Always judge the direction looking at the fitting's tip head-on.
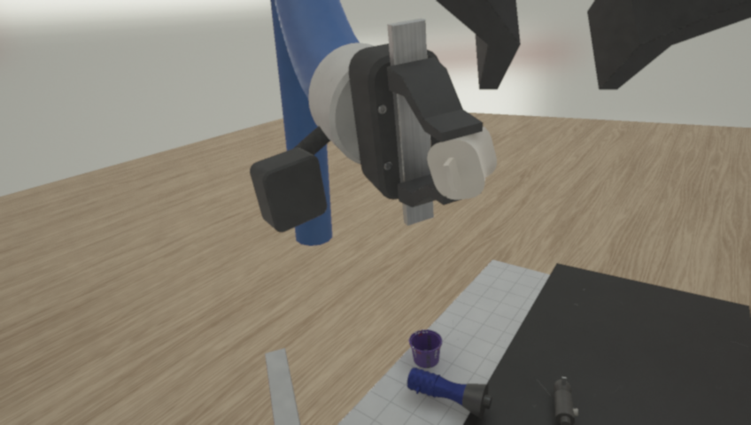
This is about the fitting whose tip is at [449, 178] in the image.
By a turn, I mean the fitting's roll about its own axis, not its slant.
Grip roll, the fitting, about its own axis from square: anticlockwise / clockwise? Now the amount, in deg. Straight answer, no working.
15.5 degrees anticlockwise
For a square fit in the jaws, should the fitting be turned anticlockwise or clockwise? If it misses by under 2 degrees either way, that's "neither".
clockwise
